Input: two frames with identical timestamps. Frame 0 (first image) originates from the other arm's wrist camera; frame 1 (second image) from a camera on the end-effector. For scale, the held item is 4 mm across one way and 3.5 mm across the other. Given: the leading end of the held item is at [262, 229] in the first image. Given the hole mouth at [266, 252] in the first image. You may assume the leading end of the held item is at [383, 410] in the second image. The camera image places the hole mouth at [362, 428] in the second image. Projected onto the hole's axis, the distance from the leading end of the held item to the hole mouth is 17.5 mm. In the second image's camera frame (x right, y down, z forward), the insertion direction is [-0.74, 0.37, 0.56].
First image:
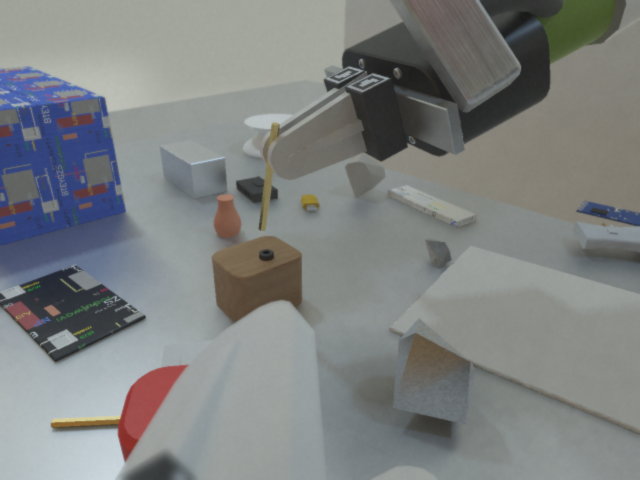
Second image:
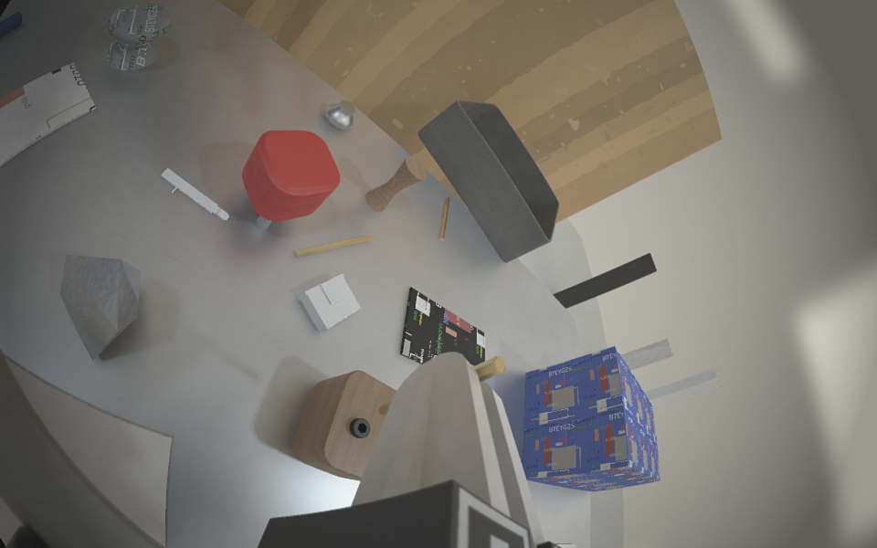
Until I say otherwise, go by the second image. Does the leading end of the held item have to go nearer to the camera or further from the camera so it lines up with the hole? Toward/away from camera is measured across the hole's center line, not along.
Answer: further
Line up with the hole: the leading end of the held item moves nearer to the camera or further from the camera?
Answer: further
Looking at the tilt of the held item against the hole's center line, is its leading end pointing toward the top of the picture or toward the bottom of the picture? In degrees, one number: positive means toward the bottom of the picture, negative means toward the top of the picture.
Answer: +5
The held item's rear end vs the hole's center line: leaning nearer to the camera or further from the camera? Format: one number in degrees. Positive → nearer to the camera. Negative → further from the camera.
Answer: +12
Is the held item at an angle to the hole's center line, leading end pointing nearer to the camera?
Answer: no
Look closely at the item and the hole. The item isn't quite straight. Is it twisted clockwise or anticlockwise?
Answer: clockwise
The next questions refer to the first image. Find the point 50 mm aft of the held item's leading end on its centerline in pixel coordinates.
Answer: [272, 146]
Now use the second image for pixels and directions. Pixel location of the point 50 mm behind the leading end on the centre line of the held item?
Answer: [467, 378]
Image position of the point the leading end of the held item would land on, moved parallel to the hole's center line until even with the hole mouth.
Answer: [357, 413]
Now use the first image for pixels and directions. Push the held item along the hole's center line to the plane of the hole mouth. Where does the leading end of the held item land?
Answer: [263, 257]
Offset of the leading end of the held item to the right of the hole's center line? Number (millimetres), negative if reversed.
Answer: -1.7
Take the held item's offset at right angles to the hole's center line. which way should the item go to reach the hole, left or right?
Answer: right
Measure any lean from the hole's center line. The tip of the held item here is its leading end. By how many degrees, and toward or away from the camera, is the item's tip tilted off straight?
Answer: 10 degrees, away from the camera.
